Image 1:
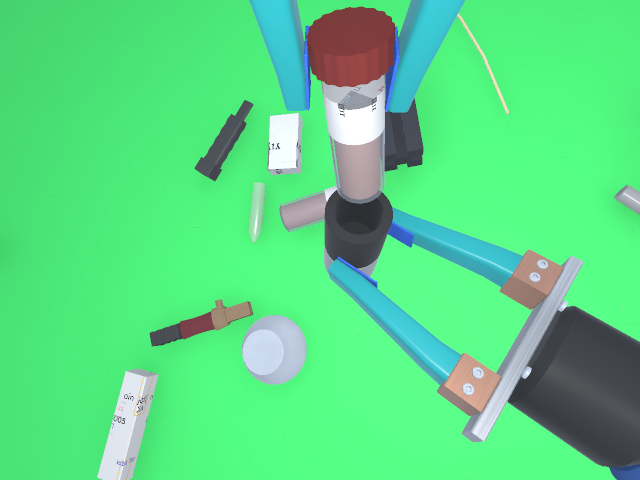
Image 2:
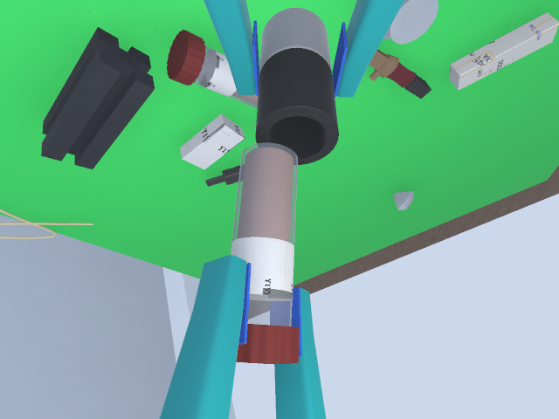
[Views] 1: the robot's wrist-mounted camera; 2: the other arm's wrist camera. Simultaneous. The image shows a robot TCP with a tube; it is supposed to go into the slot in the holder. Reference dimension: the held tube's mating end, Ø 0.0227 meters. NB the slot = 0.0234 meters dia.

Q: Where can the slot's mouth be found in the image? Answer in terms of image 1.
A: (358, 212)

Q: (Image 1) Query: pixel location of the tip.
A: (360, 186)

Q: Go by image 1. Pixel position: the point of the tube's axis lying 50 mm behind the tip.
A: (354, 97)

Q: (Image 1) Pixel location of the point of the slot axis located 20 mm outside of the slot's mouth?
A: (363, 189)

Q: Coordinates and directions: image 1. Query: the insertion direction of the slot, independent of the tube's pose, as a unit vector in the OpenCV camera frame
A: [0.00, 0.41, 0.91]

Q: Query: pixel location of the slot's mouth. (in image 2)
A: (296, 139)

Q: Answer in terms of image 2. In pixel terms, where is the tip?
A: (269, 156)

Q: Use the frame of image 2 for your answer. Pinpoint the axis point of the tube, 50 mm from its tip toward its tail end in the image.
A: (260, 281)

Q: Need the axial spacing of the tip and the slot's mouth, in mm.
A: 3 mm

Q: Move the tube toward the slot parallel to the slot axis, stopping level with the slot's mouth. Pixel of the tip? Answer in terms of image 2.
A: (270, 151)

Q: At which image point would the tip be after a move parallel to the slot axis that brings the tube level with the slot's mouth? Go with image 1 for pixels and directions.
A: (359, 188)

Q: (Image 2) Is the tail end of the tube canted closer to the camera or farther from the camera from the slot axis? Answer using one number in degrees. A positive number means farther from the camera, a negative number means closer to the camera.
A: 11

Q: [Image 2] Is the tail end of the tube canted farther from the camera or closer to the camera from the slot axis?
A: farther

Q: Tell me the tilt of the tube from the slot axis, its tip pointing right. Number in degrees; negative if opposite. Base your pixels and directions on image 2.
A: 3

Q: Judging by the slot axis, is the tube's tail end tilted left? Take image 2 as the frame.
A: yes

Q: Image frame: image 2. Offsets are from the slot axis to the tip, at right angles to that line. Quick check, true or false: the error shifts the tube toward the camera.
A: False
